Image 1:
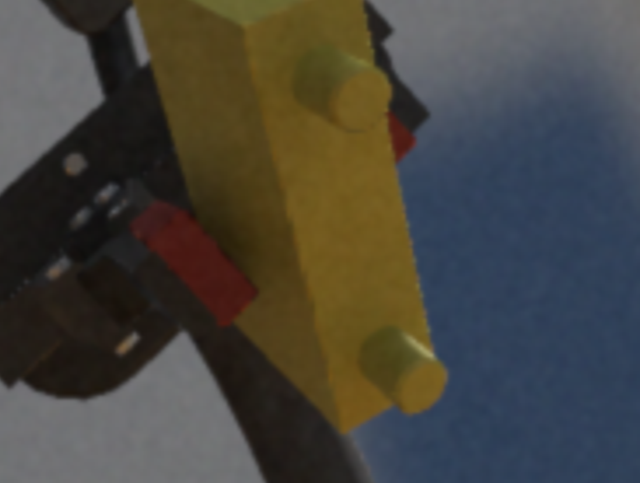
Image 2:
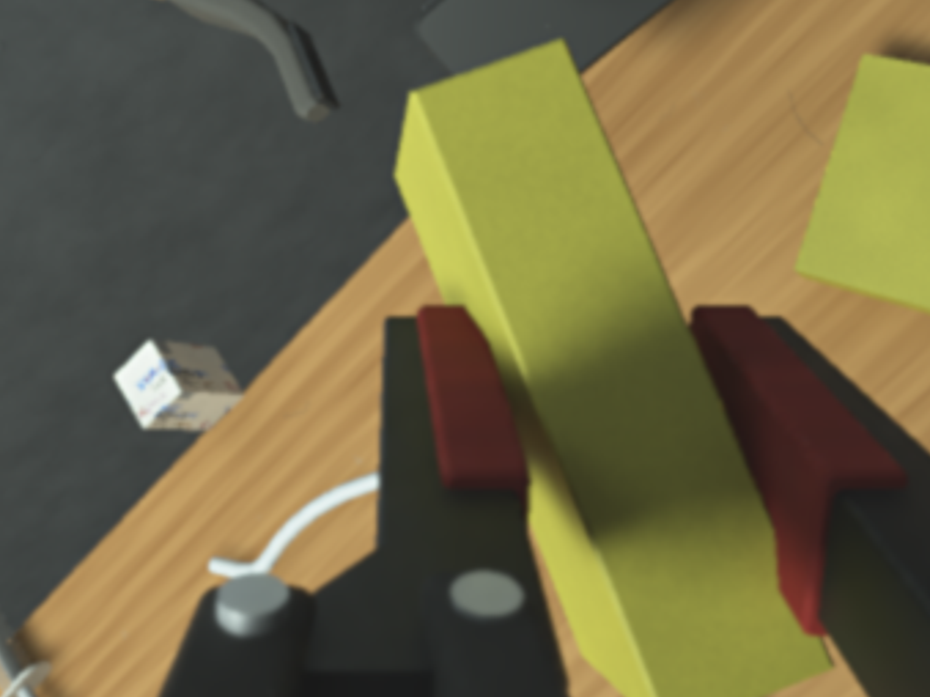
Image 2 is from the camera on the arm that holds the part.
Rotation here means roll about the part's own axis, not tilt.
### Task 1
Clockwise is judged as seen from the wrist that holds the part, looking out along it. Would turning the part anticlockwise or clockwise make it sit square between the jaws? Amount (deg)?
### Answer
Clockwise, 20°
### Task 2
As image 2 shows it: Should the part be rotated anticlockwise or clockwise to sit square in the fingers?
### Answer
Clockwise
